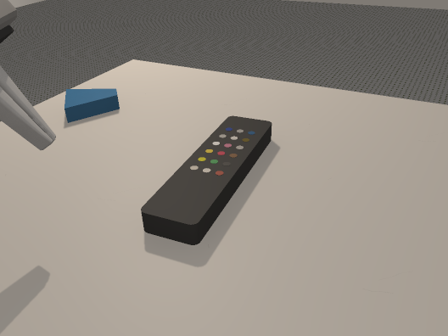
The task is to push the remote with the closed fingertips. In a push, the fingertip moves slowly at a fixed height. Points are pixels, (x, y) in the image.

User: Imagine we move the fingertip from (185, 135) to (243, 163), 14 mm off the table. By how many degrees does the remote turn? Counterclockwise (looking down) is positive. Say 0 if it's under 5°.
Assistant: -27
